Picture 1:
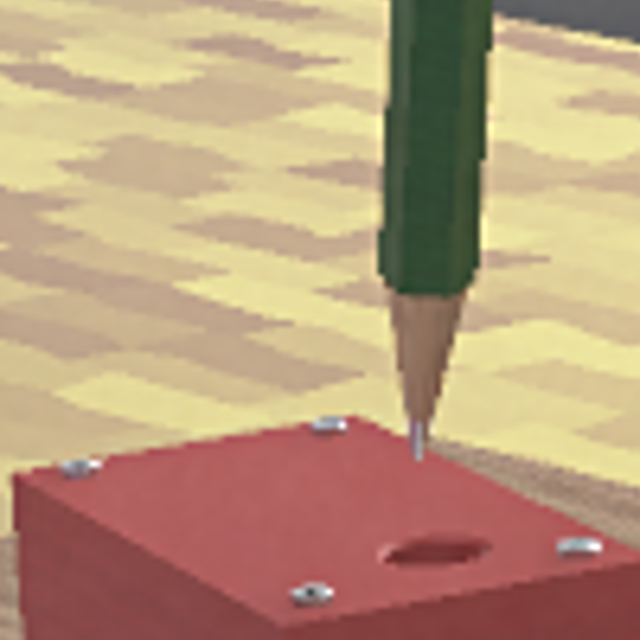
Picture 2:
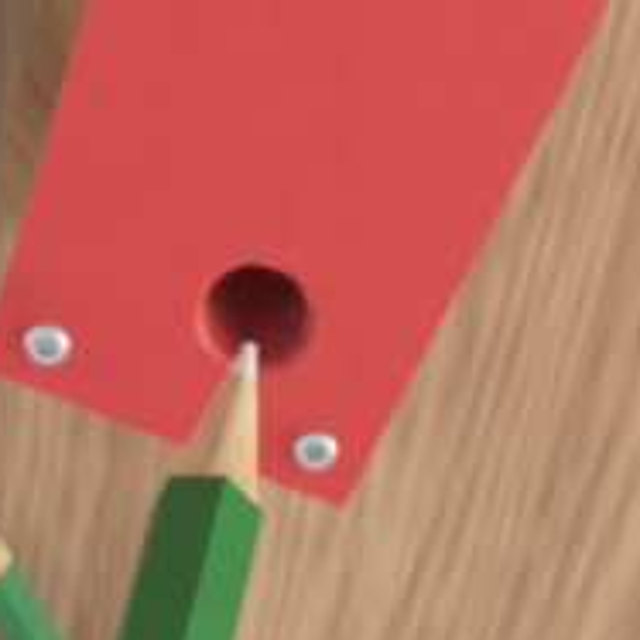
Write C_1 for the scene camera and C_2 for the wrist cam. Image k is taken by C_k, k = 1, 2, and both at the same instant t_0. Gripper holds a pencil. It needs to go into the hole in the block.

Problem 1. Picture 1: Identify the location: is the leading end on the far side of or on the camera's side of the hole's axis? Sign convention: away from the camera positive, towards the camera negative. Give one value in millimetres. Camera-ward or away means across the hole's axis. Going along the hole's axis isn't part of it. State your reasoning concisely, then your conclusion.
Picture 1: leading end at (417,459), hole at (435,550)
Picture 2: leading end at (249,347), hole at (255,319)
Let g be the gap along the axis, d the offset away from picture 1's camera, and s the offset to the right in picture 1
s ≈ -1.2 mm
In picture 1 it looks 8.9 mm out along the axis: 0.97 g + 0.26 d = 8.9
In picture 2 it looks 2.4 mm out along the axis: 0.44 g - 0.71 d + 0.55 s = 2.4
Solving: g = 8.9 mm, d = 1.2 mm
So: 1.2

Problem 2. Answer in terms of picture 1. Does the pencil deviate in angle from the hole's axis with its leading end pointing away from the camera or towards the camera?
away

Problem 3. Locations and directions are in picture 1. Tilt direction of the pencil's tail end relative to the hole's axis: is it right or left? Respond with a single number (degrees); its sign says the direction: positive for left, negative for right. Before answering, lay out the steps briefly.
Leading end at (417,459)
30 mm back along its center line: (432,182)
If it were straight, that would be at (398,156)
The difference has a component of 32.2 px right
At about 10.5 px/mm, that's 32.2 / 10.5 = 3.1 mm
Its tail end leans asin(3.1 / 30) = 6° that way, so its leading end points left
So: -6
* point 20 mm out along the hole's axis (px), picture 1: (422,349)
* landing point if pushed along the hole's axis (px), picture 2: (255,302)
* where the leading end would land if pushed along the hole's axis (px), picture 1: (422,547)
